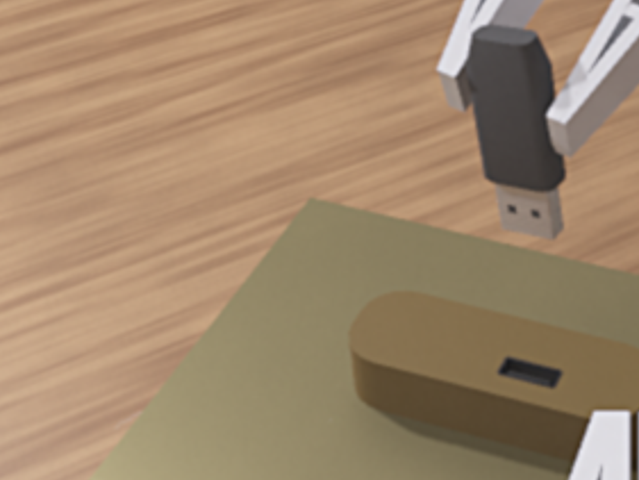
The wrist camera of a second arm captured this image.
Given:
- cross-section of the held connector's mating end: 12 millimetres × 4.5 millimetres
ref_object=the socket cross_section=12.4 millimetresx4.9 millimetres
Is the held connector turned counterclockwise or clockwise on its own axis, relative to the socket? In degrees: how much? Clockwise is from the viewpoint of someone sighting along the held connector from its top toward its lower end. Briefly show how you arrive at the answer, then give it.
Across its lower end, its midline runs from (506, 223) to (559, 235)
Matched to the socket, that would run from (505, 226) to (561, 232)
So it's rolled about 8° clockwise
So: Clockwise, 8°

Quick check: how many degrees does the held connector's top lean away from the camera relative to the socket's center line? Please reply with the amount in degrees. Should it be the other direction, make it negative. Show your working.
Lower end at (533, 229)
30 mm back along its center line: (513, 96)
If it were straight, that would be at (531, 105)
The difference has a component of 10.0 px farther from the camera
At about 3.1 px/mm, that's 10.0 / 3.1 = 3.2 mm
Its top leans asin(3.2 / 30) = 6° that way, so its lower end points closer to the camera
So: 6

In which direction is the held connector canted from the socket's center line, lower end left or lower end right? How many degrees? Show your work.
Lower end at (533, 229)
30 mm back along its center line: (513, 96)
If it were straight, that would be at (531, 105)
The difference has a component of 18.0 px left
At about 5.38 px/mm, that's 18.0 / 5.38 = 3.3 mm
Its top leans asin(3.3 / 30) = 6° that way, so its lower end points right
So: Right, 6°
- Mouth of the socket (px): (530, 372)
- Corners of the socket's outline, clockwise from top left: (507, 358), (560, 371), (553, 387), (499, 373)
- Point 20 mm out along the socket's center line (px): (529, 304)
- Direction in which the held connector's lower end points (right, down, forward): [0.09, 0.82, 0.56]
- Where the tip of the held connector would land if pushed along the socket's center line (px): (534, 374)
